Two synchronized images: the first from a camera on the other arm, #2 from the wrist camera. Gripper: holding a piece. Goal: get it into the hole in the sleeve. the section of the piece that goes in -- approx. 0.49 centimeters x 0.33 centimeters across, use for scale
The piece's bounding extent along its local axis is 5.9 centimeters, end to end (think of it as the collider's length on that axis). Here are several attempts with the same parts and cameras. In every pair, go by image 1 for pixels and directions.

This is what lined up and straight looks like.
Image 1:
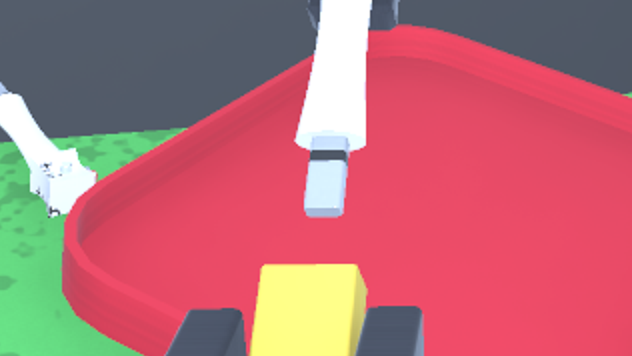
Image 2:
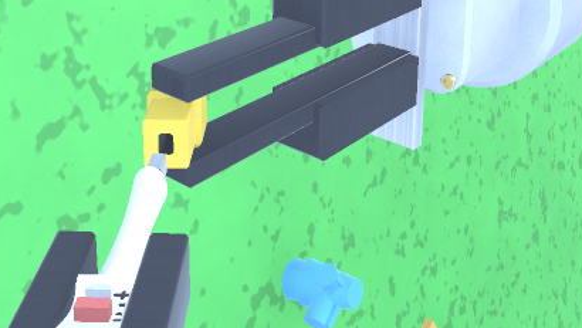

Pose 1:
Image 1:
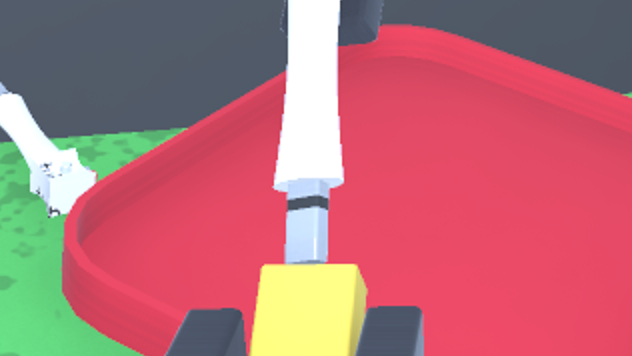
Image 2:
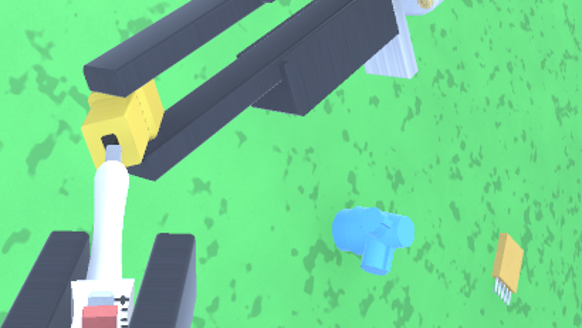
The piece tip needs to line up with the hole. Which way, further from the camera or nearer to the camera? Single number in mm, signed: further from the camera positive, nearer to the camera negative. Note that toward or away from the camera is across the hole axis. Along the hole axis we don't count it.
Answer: 0

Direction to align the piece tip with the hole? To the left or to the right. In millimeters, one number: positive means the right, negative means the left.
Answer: 1

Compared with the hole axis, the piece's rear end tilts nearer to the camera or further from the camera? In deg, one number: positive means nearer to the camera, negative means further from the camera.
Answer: 8.3

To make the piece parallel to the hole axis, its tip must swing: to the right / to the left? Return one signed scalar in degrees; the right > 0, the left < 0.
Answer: -5.0

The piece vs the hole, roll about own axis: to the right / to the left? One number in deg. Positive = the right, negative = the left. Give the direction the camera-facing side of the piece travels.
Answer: -19.9
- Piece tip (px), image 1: (306, 263)
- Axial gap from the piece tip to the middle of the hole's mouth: 2 mm

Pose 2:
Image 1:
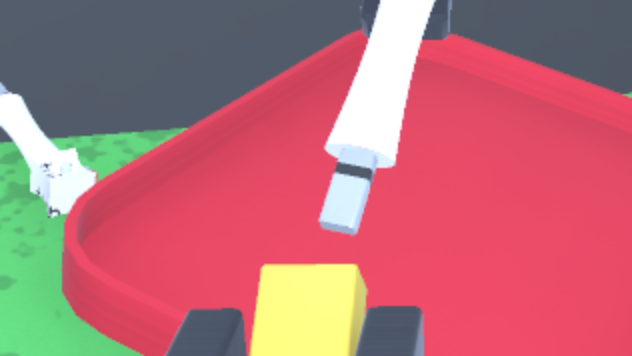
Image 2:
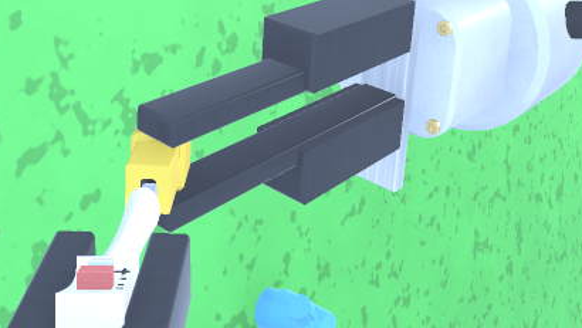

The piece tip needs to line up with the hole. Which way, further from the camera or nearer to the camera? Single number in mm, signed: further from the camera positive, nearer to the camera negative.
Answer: 2

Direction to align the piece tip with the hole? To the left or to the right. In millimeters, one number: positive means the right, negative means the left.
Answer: -2

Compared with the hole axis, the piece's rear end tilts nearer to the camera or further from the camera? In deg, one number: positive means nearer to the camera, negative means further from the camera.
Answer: 4.0

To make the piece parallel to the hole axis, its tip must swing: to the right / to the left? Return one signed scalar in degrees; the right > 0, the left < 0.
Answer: 11.0

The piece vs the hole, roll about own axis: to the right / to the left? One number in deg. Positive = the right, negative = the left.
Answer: 3.3
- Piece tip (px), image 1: (337, 228)
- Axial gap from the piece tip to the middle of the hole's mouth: 6 mm

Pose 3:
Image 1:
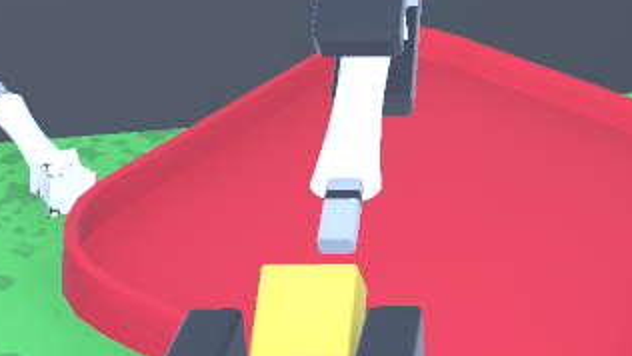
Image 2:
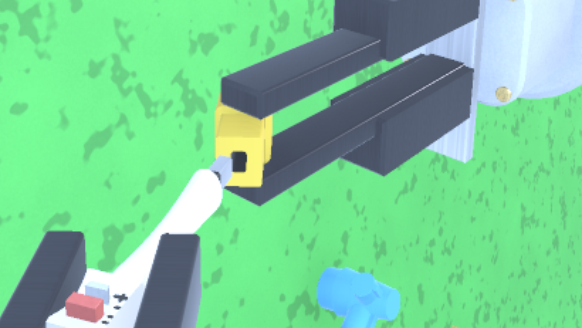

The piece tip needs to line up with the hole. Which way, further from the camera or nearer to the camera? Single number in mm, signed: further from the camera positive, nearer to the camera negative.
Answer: -2

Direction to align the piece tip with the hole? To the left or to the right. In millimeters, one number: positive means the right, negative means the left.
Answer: -2

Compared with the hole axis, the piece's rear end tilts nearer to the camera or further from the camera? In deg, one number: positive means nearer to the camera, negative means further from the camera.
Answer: -16.8

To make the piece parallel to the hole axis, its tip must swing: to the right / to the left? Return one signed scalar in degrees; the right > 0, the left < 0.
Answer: 2.7

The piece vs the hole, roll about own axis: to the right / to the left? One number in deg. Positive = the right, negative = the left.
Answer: 0.8
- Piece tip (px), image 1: (336, 246)
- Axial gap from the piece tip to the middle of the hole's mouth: 5 mm

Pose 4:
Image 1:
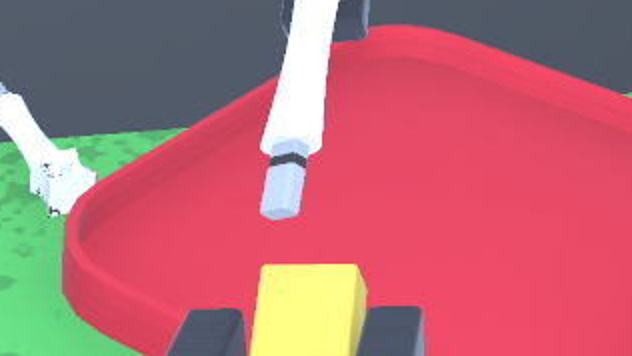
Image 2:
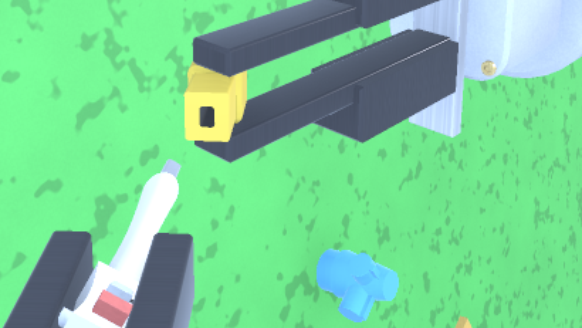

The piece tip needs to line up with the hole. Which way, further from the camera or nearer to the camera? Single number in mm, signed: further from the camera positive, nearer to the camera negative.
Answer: -8

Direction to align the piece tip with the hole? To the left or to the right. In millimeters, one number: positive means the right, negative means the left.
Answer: 6

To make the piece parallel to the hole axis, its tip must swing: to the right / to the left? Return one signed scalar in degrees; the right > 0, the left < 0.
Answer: 2.2

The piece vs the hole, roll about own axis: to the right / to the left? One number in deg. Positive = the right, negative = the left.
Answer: -28.6
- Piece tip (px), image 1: (278, 214)
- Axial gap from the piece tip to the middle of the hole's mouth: 11 mm

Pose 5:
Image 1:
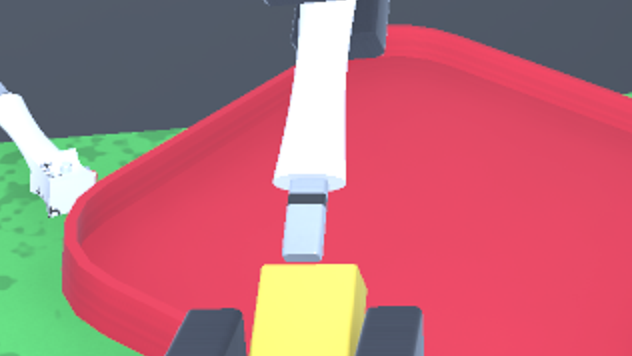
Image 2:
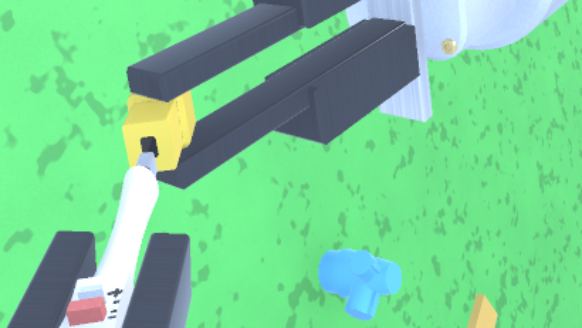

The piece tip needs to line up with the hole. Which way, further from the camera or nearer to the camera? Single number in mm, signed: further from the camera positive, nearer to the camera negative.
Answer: -1

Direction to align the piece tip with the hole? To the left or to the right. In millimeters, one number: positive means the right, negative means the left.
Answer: 2

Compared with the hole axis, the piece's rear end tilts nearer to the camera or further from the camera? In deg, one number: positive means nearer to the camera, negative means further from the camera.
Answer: 1.8

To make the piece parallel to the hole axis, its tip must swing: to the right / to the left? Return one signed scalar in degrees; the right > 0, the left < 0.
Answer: -1.0

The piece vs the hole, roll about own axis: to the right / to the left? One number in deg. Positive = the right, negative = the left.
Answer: 1.5
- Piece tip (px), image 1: (302, 258)
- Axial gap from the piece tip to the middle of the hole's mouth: 3 mm
